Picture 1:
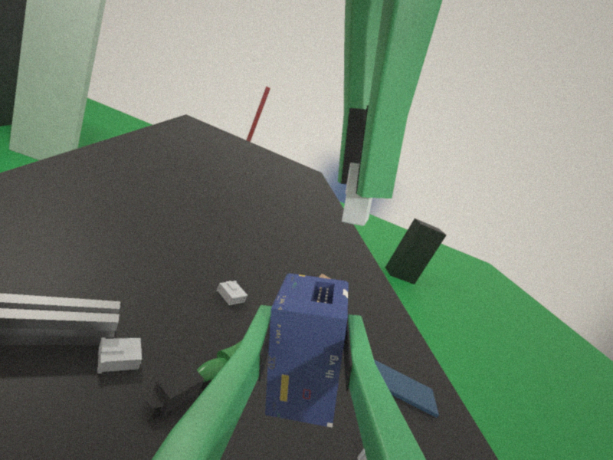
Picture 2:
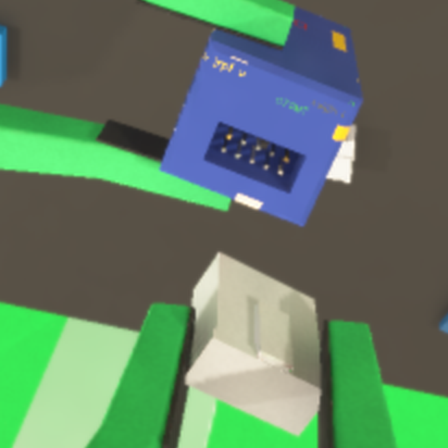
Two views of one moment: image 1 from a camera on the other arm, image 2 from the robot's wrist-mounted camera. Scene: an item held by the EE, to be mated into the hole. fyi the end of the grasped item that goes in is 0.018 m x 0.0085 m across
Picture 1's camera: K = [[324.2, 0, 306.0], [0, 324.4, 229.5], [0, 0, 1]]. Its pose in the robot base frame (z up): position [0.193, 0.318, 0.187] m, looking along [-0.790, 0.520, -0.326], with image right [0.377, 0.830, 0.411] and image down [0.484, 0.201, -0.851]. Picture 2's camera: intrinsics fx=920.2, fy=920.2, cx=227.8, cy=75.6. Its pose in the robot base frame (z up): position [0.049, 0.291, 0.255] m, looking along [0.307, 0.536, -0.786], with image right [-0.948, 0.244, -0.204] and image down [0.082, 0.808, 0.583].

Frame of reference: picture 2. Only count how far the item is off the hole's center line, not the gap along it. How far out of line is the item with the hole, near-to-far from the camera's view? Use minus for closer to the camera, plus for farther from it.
+10.8 mm
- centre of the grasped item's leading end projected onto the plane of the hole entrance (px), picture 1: (346, 288)
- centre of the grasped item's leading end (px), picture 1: (355, 220)
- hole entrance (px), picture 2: (254, 158)

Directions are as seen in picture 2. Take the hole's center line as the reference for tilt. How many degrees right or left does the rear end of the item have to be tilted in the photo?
4° left.

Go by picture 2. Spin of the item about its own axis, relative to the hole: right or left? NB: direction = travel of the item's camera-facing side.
right

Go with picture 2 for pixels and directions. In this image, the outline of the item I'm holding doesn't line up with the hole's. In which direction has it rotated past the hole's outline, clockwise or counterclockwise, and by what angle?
Clockwise, 9°.

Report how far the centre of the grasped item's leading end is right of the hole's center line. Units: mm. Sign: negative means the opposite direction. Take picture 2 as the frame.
2.6
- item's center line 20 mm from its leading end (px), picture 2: (256, 376)
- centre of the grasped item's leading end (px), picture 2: (253, 293)
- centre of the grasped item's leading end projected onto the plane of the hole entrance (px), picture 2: (262, 210)
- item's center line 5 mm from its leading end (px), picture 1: (357, 208)

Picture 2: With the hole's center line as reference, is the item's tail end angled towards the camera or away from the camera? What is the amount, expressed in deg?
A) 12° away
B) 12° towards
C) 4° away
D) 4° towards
C

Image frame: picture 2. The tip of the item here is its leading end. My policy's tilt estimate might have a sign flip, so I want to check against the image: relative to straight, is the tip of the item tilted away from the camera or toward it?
The tip is tilted toward the camera.
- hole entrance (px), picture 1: (323, 291)
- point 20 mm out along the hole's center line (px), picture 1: (328, 247)
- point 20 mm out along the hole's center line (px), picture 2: (248, 203)

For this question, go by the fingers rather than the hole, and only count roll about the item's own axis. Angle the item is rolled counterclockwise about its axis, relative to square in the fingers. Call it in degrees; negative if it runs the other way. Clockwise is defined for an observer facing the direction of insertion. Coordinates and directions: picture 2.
-27

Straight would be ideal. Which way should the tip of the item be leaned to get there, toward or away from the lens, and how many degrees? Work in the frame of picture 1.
Away from the lens, 5°

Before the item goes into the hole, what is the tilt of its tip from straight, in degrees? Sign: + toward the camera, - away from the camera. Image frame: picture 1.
+5°
